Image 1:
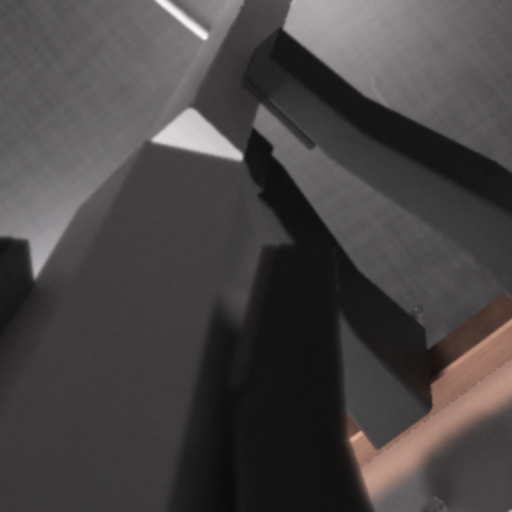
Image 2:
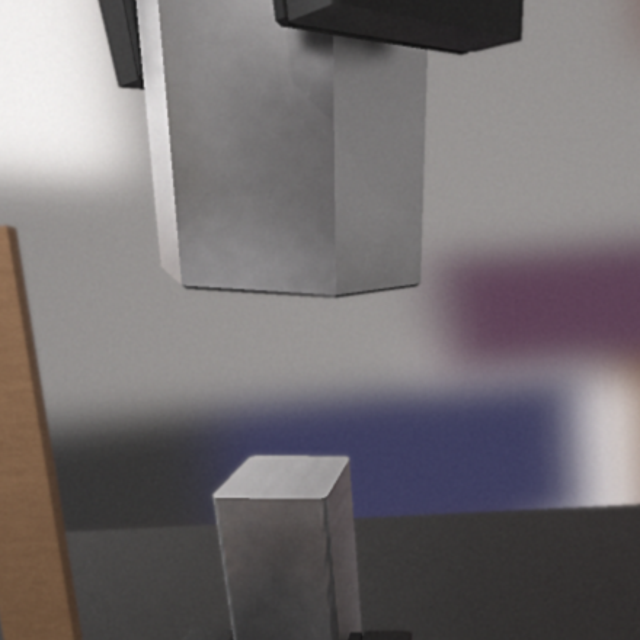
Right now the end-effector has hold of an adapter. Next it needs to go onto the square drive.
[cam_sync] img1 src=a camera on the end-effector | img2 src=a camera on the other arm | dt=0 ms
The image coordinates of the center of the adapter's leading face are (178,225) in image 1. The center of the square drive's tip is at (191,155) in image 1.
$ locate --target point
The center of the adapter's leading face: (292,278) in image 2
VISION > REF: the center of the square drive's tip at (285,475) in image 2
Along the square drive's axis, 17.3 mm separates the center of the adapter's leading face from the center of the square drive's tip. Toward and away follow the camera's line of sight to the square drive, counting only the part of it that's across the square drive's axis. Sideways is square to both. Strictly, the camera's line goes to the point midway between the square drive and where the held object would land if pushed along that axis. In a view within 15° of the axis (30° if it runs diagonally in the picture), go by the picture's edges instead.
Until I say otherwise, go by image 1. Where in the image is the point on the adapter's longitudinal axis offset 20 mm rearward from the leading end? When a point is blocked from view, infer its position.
(132,357)
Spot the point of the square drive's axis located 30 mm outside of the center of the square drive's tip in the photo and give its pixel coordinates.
(119,316)
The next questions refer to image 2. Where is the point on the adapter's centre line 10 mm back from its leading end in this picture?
(288,142)
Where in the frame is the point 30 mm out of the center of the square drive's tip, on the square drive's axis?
(245,103)
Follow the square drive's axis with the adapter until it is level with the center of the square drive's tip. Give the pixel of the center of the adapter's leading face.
(311,479)
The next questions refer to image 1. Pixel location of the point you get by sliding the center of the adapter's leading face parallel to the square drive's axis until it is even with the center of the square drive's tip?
(210,147)
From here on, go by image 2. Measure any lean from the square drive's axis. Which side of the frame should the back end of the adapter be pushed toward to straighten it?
Left
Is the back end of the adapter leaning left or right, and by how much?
Right, 3°
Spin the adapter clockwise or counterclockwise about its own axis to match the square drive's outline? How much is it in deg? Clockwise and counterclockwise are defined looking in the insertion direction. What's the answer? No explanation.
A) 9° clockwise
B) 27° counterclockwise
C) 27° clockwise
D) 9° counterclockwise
B
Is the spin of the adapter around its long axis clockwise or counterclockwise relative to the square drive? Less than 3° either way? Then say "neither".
Clockwise
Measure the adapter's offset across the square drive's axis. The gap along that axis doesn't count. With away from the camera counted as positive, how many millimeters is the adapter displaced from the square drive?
-1.6 mm
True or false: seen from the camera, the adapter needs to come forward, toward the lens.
False
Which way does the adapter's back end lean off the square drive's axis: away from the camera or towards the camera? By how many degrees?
1° towards
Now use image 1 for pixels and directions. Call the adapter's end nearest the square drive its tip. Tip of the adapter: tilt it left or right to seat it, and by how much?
Right by 2°
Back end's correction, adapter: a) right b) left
b
